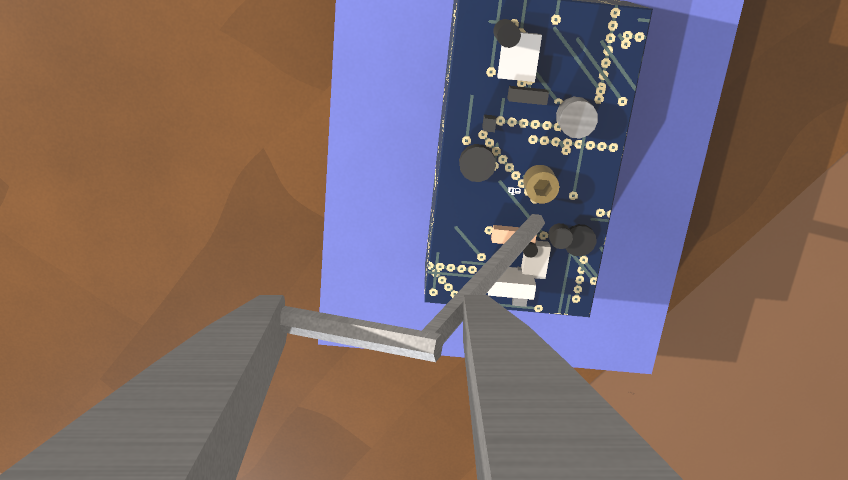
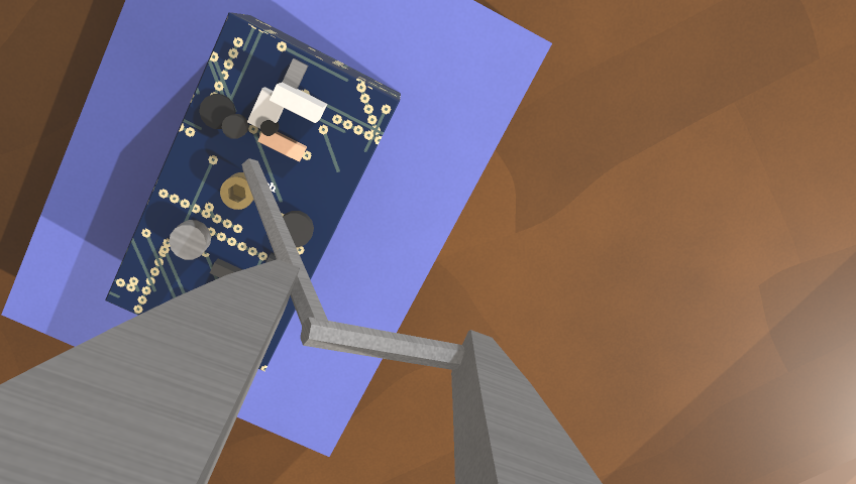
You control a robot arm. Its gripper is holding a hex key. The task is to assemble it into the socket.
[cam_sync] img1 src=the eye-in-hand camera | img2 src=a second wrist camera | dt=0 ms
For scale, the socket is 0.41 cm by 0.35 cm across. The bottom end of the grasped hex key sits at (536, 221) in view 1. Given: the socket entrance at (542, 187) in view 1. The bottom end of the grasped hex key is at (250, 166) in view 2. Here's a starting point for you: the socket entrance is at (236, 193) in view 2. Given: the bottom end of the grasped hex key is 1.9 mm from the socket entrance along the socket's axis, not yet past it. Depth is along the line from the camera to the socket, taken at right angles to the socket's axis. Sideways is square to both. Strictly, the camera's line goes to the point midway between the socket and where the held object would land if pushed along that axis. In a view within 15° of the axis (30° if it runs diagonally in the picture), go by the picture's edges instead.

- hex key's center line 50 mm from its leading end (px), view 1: (459, 308)
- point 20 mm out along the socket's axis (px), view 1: (558, 221)
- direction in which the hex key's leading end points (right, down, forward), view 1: [0.37, -0.28, 0.88]
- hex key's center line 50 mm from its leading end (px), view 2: (298, 283)
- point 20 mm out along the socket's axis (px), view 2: (212, 215)
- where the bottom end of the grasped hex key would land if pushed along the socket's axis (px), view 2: (252, 165)
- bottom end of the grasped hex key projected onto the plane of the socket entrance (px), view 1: (535, 218)
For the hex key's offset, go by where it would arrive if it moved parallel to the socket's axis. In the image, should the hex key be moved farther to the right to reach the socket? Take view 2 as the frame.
No
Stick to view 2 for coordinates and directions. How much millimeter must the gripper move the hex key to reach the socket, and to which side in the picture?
3.6 mm to the left
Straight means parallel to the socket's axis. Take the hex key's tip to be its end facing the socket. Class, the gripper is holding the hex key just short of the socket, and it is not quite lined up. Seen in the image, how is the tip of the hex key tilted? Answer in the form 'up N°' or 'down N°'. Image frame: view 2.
up 11°
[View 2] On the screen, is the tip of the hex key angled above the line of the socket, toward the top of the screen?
Yes
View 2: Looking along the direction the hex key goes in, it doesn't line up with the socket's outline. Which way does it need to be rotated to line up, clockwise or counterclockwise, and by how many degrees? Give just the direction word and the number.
clockwise 6
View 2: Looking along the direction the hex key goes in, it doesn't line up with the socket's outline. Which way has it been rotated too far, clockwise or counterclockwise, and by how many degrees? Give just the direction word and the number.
counterclockwise 6
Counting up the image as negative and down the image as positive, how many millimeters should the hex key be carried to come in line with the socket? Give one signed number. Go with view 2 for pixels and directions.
+5.9 mm
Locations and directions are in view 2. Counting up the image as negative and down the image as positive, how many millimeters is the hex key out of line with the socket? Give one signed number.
-5.9 mm
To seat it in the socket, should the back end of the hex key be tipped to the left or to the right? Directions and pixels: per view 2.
left
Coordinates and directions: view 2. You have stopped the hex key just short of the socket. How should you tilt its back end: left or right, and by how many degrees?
Left, 18°
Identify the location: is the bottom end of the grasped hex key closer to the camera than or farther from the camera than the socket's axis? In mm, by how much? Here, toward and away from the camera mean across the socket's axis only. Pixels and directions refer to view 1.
farther, 5.7 mm
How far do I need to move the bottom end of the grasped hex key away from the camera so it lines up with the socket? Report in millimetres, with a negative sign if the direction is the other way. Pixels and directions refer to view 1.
-5.7
